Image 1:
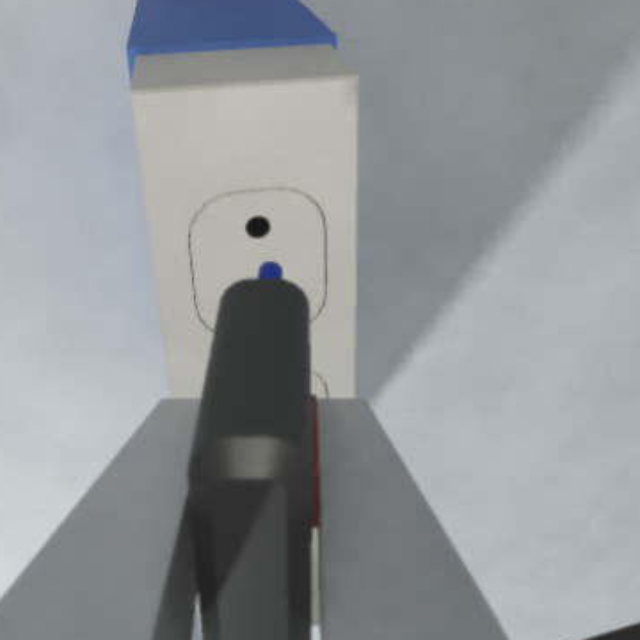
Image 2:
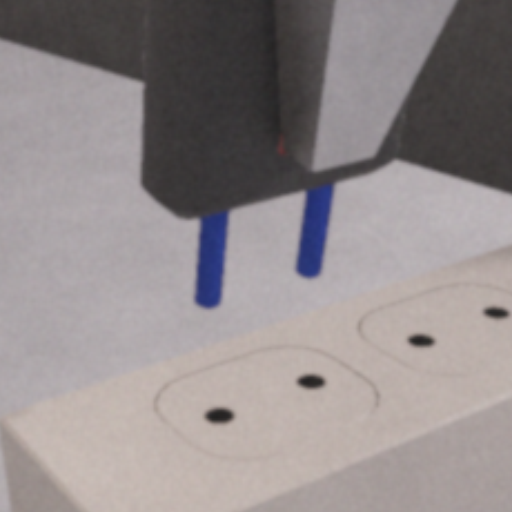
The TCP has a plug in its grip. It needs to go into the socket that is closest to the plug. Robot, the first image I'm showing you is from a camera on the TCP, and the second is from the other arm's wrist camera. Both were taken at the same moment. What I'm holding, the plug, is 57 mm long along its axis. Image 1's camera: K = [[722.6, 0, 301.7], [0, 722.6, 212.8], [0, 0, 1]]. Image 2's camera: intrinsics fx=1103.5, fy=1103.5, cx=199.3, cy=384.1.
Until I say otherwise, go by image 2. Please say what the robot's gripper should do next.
Tilt the plug's tail end 6 deg to the left and 8 deg further from the camera, pivoting on its tip. Move the plug 1.3 mm to the right and 1.3 mm further from the camera. Then push it straight in.
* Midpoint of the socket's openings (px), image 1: [260, 267]
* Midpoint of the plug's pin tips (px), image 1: [271, 314]
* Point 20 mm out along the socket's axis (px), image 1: [272, 318]
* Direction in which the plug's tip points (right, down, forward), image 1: [0.00, -0.43, 0.90]
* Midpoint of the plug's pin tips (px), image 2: [258, 287]
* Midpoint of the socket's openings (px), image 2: [266, 398]
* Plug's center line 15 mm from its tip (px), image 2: [268, 205]
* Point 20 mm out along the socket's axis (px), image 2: [266, 292]
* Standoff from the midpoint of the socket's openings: 21.5 mm
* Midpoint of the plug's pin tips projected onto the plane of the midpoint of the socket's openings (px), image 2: [258, 402]
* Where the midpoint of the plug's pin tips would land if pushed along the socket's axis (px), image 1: [258, 260]
